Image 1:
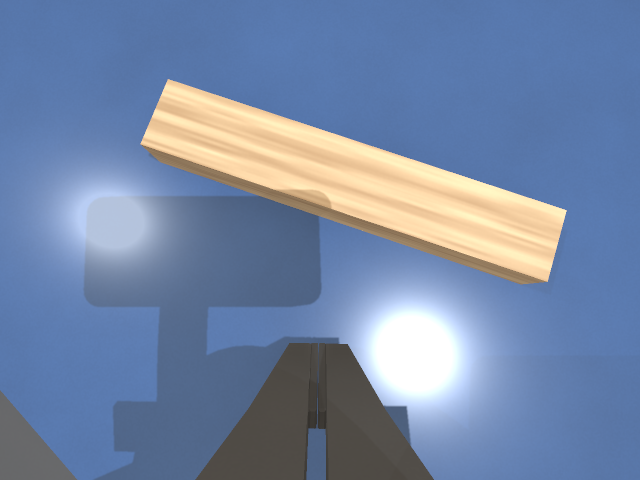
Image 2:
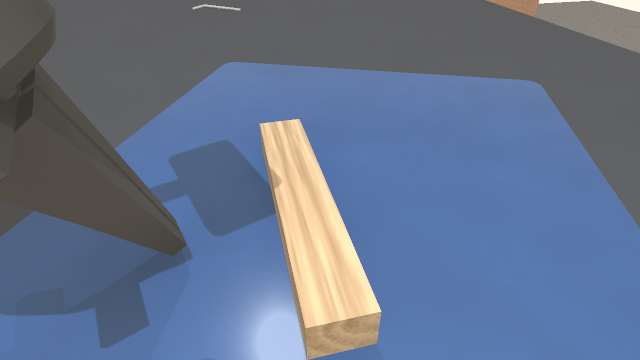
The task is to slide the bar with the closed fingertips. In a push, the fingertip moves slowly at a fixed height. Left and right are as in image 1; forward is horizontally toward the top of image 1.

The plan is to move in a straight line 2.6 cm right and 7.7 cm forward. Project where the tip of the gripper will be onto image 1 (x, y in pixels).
(398, 112)

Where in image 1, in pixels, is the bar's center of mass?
(349, 184)

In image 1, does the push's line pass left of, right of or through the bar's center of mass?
Right of it

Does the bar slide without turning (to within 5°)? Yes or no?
No
